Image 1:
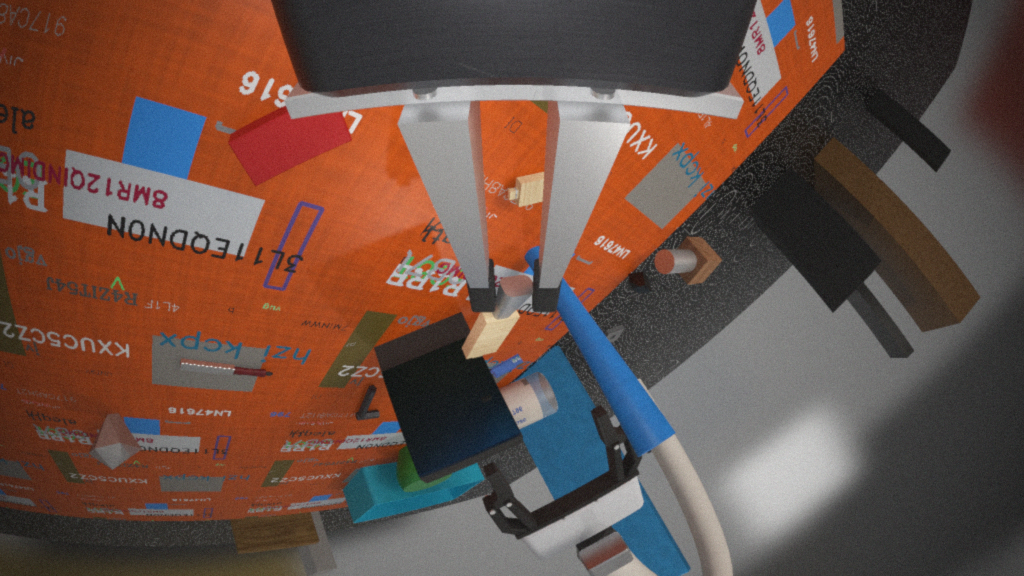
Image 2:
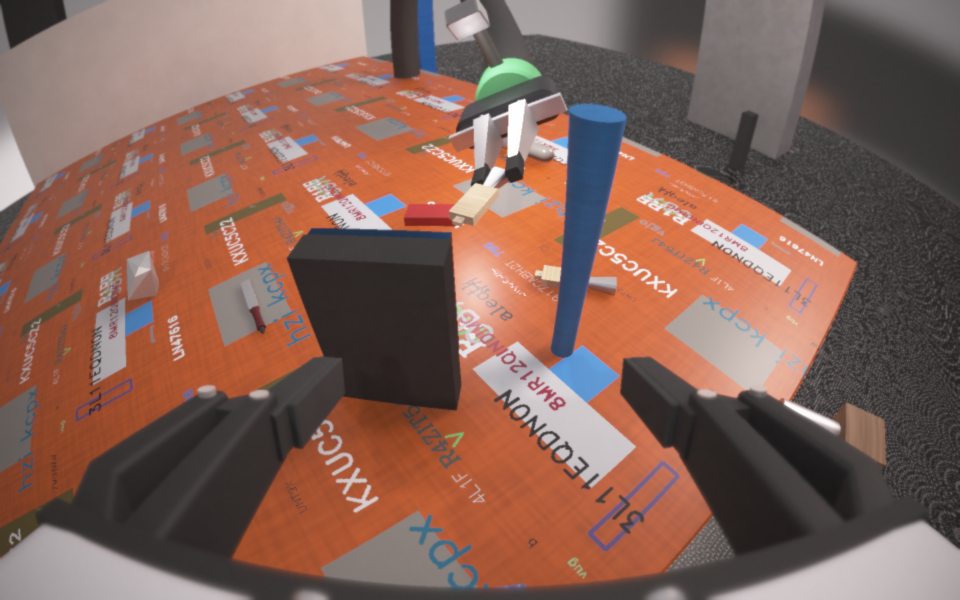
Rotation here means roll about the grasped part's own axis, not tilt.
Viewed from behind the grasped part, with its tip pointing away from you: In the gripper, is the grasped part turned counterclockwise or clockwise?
counterclockwise
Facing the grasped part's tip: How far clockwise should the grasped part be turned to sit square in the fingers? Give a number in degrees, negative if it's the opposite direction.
-25.3
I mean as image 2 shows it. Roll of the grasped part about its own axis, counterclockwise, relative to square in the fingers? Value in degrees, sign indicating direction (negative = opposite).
-25.3
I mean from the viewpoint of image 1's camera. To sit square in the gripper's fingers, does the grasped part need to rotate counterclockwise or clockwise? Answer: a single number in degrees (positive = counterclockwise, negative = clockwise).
-25.3
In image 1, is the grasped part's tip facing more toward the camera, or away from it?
away
